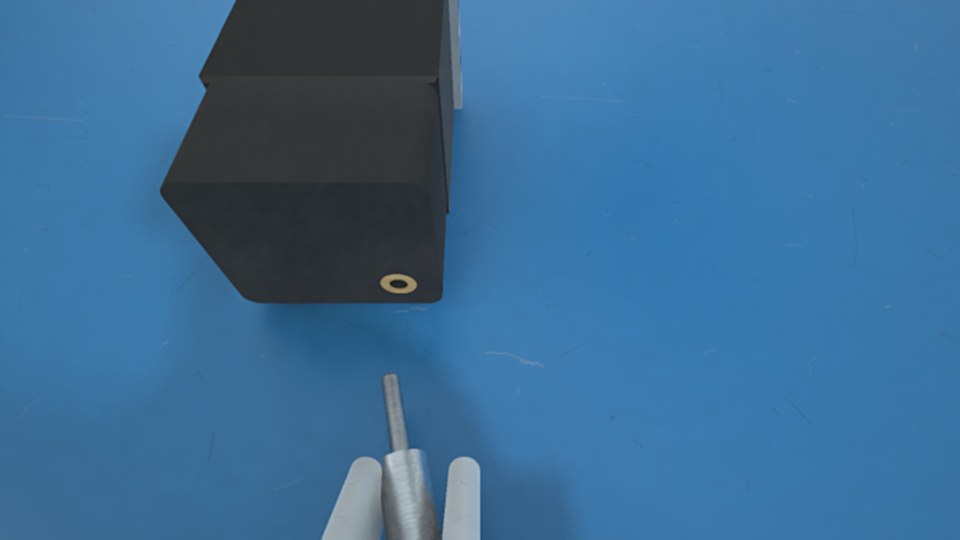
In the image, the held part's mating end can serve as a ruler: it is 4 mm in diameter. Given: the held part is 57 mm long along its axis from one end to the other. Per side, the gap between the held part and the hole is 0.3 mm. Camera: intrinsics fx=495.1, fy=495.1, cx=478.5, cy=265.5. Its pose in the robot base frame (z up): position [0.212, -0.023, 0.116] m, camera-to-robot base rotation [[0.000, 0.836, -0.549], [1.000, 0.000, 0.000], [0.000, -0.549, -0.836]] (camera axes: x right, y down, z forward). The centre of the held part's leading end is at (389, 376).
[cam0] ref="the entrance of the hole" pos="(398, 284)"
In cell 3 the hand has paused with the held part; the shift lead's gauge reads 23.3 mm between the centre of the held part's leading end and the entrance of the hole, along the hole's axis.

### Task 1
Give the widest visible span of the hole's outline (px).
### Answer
19

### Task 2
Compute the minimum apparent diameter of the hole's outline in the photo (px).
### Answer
9

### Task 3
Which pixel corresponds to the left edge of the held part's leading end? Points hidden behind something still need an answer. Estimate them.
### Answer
(383, 376)

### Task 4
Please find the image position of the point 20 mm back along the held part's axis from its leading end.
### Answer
(403, 469)

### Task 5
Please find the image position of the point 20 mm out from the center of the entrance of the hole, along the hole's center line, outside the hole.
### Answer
(390, 361)

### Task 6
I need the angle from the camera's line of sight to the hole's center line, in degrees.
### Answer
59

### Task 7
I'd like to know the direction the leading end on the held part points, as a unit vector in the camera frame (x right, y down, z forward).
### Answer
[-0.24, -0.77, 0.59]

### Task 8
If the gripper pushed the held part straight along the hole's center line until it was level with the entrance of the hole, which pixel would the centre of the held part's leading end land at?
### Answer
(399, 284)

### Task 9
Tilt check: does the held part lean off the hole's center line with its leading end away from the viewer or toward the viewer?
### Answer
away

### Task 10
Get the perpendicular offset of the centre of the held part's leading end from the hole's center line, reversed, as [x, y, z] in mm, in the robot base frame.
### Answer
[0.0, -0.1, 0.0]

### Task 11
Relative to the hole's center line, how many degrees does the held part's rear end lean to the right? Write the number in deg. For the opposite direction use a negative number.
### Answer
13

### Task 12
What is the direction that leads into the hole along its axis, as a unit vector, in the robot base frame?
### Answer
[-1.00, 0.00, 0.00]

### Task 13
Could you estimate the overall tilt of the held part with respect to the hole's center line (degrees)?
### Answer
15
